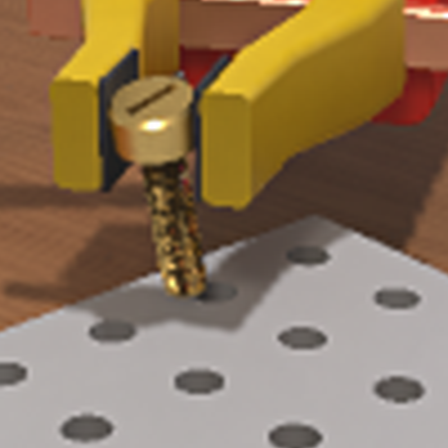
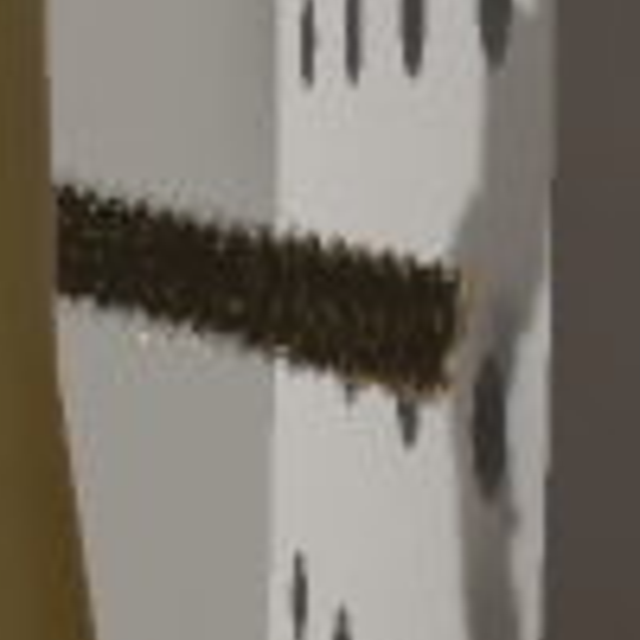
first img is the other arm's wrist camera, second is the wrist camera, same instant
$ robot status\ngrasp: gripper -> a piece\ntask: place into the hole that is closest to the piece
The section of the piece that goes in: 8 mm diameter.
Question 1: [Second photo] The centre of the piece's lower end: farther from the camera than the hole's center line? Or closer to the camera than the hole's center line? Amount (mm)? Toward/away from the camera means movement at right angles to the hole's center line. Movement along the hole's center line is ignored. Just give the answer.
2.4 mm closer
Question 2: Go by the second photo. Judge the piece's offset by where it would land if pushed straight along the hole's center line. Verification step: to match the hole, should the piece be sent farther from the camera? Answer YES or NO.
YES
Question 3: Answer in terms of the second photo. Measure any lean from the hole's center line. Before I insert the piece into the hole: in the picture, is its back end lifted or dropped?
Lifted
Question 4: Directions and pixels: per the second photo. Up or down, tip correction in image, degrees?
Up 13.8°
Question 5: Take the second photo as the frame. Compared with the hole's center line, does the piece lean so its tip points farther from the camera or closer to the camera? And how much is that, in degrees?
3.0° closer
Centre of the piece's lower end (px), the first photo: (185, 284)
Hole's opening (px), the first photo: (214, 292)
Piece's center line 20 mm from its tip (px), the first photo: (169, 192)
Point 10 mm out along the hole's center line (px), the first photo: (214, 240)
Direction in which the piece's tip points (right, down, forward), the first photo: [0.24, 0.75, 0.61]
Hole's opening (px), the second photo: (488, 430)
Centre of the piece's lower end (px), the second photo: (452, 337)
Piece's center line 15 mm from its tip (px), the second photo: (171, 268)
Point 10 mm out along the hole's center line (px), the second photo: (301, 431)
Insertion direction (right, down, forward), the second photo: [1.00, 0.01, -0.01]
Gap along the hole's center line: 2.4 mm
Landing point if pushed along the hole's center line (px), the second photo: (498, 337)
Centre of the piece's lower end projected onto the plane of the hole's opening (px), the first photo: (186, 297)
